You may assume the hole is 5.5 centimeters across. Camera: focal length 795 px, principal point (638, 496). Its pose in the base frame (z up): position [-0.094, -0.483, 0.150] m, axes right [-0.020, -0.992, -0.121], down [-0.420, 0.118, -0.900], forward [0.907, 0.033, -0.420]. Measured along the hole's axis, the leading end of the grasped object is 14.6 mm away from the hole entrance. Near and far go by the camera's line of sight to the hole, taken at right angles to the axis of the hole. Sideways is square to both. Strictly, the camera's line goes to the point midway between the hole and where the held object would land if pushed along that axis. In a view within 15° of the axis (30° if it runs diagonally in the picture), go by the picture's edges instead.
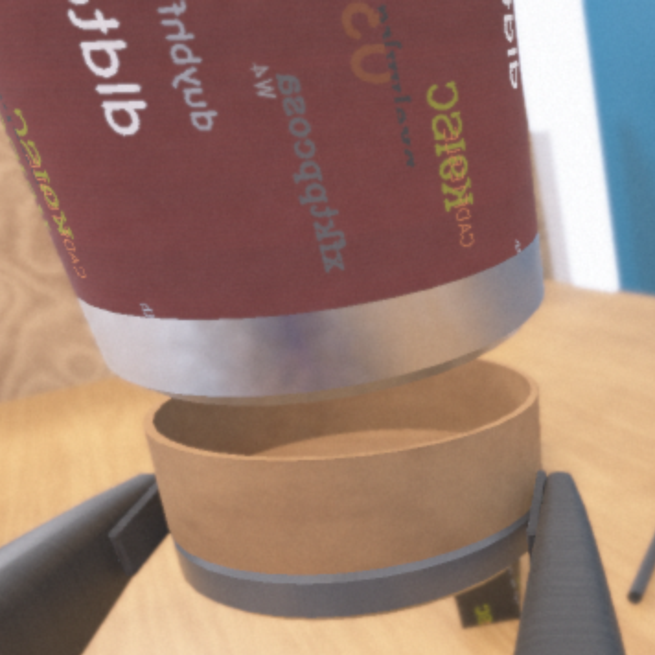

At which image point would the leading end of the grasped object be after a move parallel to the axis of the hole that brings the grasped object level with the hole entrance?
(356, 427)

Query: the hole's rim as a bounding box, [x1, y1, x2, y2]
[153, 353, 530, 456]

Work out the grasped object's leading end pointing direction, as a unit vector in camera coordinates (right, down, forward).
[0.04, 0.84, 0.54]

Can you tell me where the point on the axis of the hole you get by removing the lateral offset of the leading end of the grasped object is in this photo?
(340, 299)

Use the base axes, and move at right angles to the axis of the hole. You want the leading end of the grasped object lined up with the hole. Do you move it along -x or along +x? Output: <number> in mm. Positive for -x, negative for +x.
-16

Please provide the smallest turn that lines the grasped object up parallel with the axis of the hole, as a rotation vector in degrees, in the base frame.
[3, 9, 1]

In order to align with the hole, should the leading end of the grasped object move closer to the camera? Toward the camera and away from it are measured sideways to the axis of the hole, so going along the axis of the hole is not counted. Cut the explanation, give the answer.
no

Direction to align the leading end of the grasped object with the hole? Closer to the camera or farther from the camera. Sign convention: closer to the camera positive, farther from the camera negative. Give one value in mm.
-17

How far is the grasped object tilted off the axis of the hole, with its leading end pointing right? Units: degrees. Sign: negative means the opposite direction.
6

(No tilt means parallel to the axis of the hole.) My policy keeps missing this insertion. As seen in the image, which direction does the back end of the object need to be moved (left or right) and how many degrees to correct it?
Right, 6 degrees

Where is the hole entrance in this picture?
(354, 394)

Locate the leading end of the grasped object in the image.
(341, 321)

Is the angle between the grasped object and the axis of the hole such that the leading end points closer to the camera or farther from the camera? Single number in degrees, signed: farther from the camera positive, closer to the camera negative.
8

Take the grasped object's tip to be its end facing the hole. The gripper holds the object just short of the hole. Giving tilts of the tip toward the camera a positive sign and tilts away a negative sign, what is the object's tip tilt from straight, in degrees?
-8°

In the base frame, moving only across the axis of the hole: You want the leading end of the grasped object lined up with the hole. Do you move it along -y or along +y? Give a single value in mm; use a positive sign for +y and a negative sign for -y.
5

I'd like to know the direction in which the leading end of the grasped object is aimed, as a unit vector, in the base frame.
[0.14, 0.08, -0.99]

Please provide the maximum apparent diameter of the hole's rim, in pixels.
378 px

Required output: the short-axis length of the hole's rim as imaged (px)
98 px

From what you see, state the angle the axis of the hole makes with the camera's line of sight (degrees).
74°

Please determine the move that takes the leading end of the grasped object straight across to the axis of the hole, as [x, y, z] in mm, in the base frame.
[15.9, 5.2, 0.3]
